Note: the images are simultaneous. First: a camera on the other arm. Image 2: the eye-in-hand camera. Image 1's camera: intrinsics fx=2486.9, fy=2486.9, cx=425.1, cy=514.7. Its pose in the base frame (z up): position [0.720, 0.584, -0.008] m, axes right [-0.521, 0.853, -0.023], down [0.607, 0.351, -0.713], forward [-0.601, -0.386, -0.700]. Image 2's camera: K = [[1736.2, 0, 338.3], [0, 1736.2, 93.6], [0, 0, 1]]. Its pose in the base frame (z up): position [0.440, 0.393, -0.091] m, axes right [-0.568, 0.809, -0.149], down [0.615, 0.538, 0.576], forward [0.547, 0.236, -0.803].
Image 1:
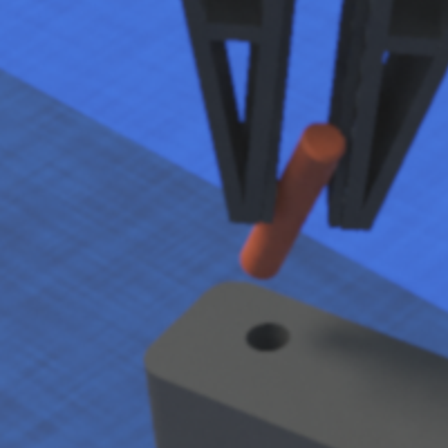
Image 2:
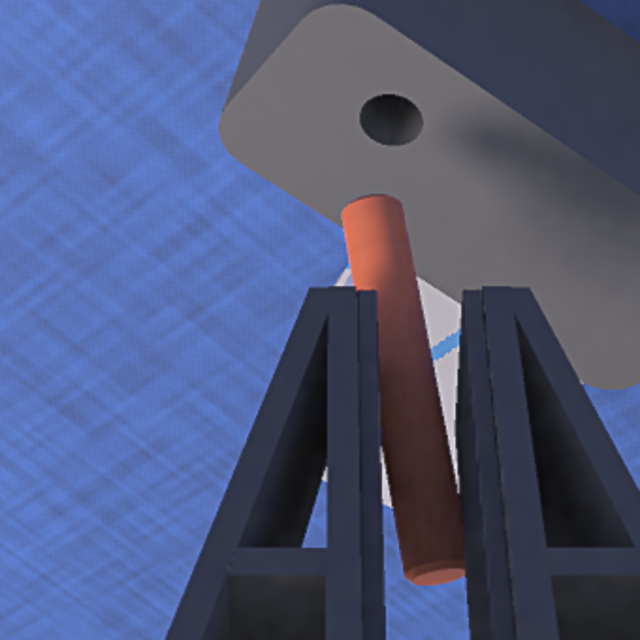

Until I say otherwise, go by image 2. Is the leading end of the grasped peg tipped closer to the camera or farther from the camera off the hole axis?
Closer
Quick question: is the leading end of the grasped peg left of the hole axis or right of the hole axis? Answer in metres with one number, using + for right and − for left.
0.000
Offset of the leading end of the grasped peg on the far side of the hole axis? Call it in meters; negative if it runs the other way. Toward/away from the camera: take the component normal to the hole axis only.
0.000
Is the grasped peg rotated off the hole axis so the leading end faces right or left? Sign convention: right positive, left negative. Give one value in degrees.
-20
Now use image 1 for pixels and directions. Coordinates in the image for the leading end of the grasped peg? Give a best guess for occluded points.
(259, 263)
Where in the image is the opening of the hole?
(267, 337)
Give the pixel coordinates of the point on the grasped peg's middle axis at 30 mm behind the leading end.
(320, 146)
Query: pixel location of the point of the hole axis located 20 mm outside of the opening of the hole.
(257, 213)
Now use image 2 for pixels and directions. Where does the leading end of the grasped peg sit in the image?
(371, 205)
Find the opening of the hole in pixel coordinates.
(391, 120)
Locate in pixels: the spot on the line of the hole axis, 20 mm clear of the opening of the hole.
(360, 266)
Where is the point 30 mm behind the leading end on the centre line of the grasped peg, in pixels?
(435, 555)
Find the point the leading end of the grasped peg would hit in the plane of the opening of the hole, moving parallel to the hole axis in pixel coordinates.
(389, 120)
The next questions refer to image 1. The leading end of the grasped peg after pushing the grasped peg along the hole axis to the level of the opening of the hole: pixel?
(266, 337)
